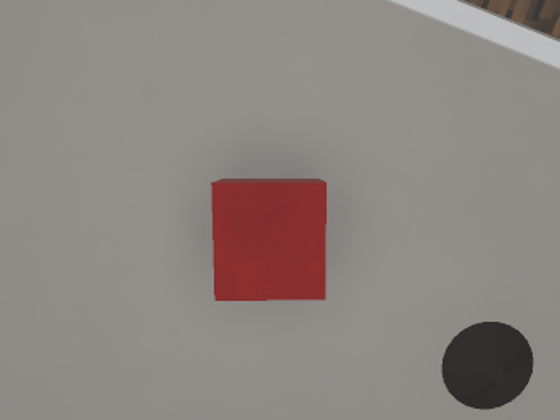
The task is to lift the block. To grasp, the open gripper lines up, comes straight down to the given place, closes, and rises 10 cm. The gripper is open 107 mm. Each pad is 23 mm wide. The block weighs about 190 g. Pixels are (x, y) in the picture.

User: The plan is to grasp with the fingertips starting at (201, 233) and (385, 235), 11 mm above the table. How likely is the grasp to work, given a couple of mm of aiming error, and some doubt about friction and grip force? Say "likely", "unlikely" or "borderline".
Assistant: likely
